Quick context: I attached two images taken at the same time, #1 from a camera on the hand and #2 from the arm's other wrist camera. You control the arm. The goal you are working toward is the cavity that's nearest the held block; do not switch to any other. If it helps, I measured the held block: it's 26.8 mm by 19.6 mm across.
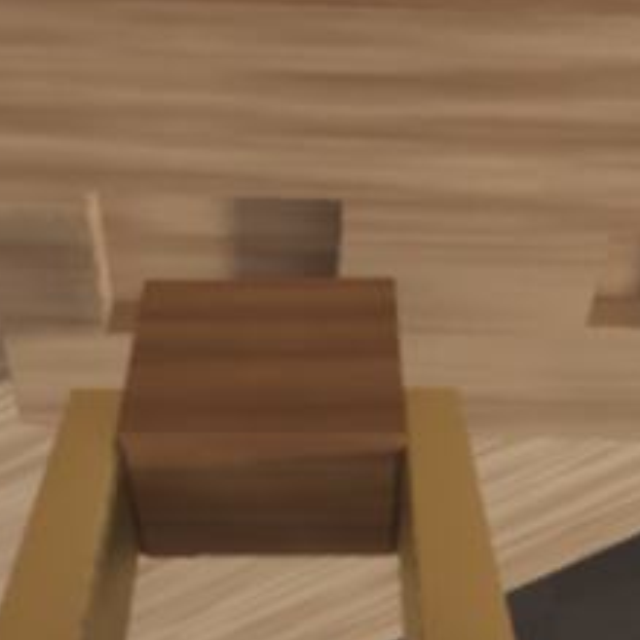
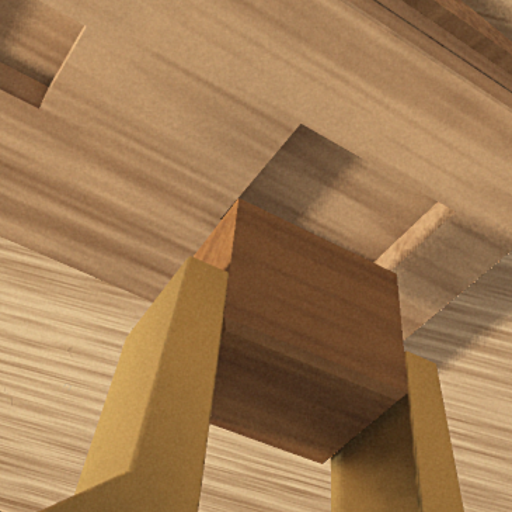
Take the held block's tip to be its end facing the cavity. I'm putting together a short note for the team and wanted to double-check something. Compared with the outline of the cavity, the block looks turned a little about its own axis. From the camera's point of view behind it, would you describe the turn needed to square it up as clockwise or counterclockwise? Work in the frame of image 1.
Clockwise
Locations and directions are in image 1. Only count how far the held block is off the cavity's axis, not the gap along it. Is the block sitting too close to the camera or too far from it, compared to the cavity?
Too close
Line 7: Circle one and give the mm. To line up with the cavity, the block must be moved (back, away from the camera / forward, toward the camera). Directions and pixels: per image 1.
Back, away from the camera, 3.9 mm
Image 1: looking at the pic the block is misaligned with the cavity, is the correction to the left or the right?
to the left
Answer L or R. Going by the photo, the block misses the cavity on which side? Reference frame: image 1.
R
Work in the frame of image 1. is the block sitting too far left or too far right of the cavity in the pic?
too far right
